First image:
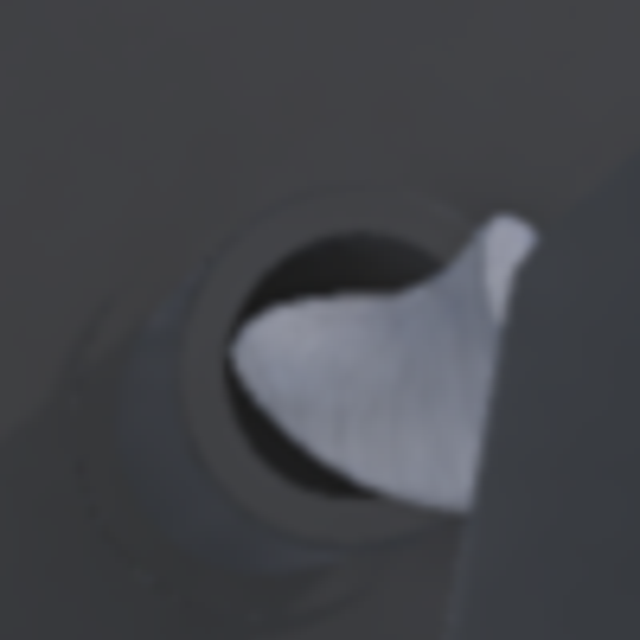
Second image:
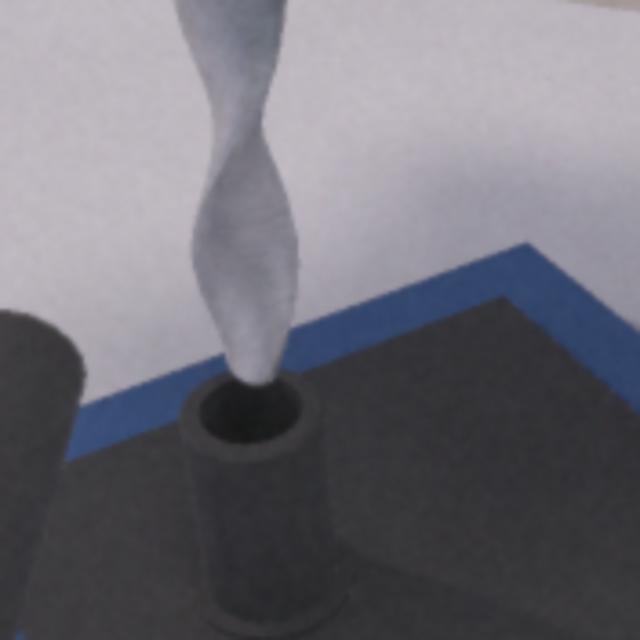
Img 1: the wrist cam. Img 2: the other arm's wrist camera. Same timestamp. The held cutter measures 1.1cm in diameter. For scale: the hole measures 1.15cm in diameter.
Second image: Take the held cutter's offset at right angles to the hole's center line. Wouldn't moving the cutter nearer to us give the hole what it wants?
No
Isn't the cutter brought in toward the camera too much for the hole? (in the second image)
Yes
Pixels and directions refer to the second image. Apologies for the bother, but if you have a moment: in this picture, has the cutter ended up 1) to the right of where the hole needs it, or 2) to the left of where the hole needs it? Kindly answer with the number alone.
1
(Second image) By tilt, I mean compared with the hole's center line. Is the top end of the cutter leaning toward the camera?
No
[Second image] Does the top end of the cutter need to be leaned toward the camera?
Yes
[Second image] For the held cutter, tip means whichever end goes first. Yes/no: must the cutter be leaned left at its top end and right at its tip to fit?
yes
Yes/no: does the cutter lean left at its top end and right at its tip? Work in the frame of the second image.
no
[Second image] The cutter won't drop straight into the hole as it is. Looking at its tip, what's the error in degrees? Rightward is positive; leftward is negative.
-3.2°
